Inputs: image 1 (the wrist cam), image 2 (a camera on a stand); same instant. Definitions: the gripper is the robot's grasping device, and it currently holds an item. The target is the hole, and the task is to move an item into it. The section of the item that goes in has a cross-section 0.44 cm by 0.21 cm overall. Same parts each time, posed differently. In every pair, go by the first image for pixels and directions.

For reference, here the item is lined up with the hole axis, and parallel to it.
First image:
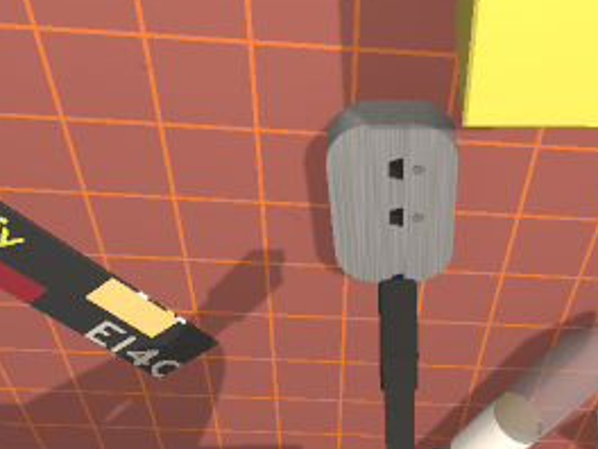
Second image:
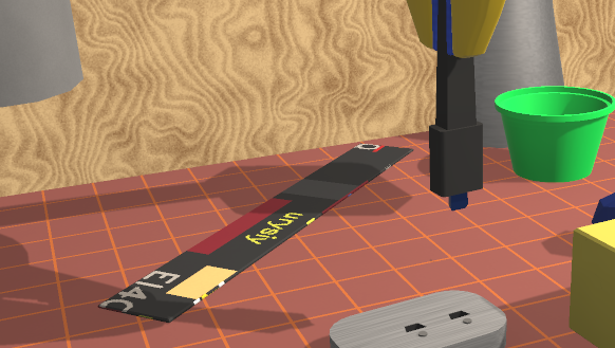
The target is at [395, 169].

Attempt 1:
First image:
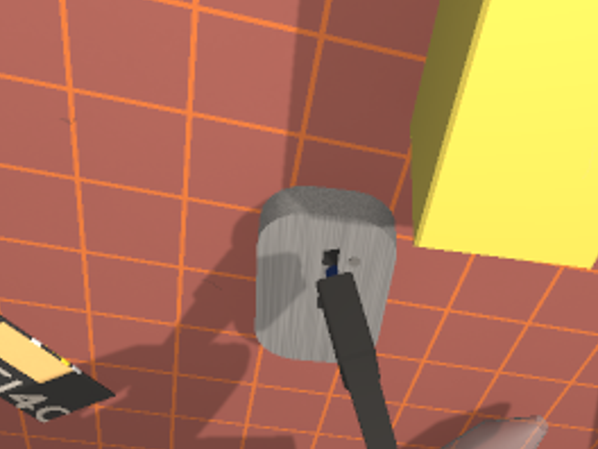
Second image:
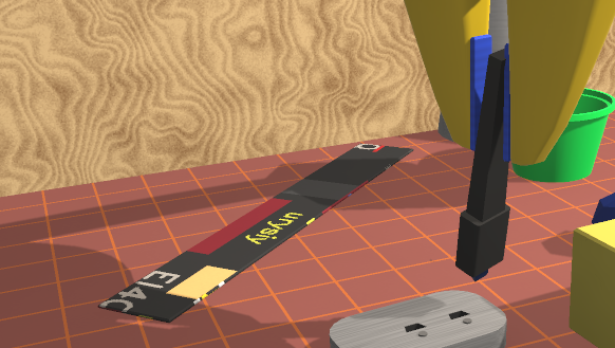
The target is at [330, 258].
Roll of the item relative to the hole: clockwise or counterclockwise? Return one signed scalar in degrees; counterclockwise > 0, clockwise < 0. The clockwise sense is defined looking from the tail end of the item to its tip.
14

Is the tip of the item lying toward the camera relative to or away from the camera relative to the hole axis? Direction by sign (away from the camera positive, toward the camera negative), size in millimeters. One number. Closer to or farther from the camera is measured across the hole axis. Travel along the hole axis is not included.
-5.5

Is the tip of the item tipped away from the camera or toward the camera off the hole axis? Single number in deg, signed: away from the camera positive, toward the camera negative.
-5

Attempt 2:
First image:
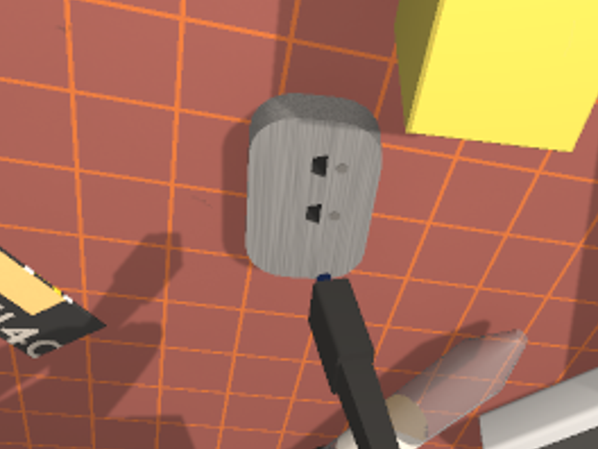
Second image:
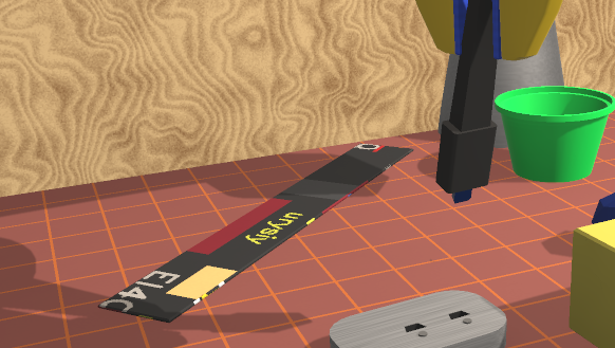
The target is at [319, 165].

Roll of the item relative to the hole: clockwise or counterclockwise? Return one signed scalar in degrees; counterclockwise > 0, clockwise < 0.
0

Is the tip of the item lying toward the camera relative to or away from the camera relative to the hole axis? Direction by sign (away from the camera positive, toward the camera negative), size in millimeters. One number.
-1.2

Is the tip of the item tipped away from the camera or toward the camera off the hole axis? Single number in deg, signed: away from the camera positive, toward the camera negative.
-2

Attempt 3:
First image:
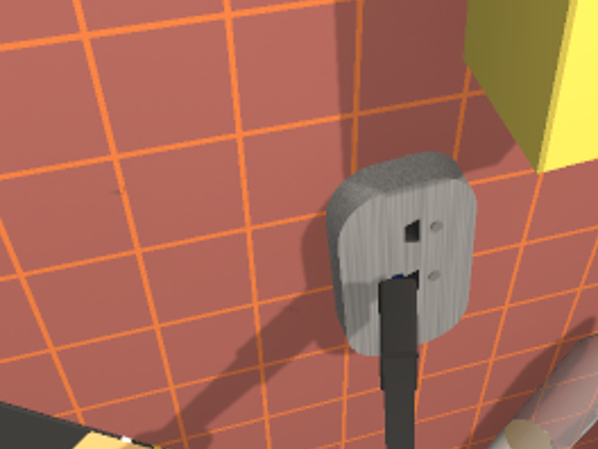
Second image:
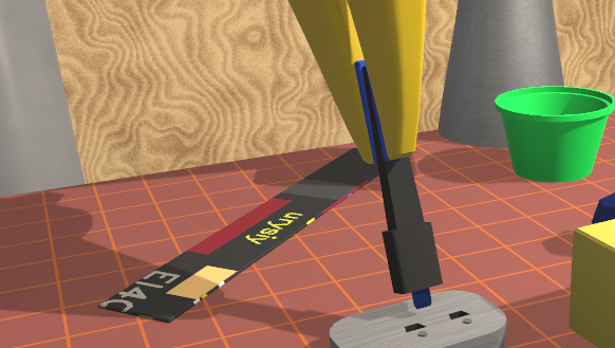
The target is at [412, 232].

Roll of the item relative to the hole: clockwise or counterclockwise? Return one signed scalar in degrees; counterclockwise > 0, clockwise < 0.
0

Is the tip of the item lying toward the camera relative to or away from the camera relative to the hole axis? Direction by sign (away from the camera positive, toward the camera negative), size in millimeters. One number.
5.9
